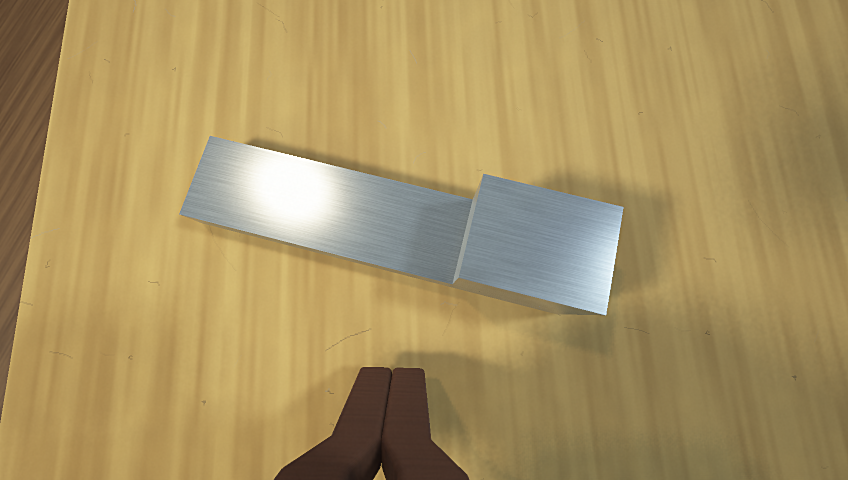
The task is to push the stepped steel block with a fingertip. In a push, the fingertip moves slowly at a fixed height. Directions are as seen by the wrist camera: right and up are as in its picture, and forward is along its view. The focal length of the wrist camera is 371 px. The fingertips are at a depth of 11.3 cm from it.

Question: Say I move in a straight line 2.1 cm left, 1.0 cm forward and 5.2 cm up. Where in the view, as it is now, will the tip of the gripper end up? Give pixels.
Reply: [330, 213]

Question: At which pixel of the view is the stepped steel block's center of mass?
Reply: [428, 232]

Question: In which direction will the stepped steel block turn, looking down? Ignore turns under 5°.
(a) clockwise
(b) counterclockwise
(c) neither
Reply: a
